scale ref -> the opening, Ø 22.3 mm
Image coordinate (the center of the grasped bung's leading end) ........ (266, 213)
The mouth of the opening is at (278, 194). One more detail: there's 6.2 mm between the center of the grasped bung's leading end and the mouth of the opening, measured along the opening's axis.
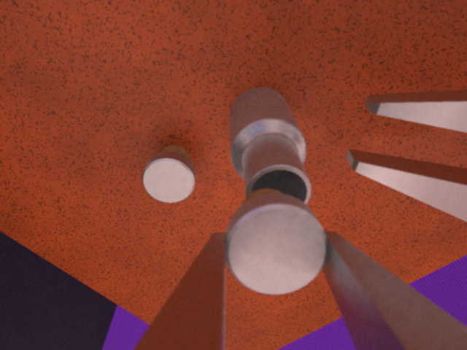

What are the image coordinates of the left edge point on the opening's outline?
(250, 200)
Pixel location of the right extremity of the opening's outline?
(306, 188)
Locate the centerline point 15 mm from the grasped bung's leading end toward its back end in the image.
(271, 231)
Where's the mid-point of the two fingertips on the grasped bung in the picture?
(272, 246)
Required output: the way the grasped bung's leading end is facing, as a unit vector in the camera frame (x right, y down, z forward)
[-0.01, -0.29, 0.96]
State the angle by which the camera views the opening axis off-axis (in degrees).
35°
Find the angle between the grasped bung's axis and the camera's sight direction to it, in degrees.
24°
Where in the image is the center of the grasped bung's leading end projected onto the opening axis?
(280, 203)
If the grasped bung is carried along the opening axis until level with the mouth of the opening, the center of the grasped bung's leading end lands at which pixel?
(264, 204)
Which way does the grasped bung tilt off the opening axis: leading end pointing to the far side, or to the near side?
far side
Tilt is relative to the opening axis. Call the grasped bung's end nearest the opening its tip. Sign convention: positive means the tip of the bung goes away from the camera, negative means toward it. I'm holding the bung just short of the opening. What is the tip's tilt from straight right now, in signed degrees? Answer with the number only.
13
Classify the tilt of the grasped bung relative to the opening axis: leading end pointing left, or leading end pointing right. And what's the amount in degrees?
left, 3°
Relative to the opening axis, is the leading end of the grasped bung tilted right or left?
left
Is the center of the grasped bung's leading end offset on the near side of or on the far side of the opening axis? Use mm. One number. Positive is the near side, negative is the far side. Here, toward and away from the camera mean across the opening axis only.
-3.3
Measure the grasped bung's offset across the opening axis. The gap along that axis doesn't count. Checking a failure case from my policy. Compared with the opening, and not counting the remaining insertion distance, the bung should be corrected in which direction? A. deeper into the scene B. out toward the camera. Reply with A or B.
B
